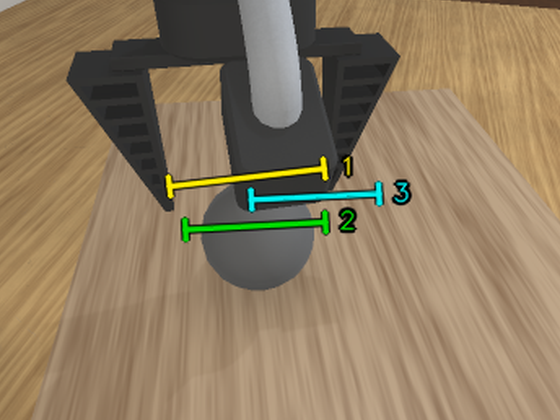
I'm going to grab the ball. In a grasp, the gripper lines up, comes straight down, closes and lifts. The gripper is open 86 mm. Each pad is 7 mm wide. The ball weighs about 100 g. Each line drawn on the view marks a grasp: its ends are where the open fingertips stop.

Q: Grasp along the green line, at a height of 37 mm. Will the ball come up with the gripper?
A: Yes.
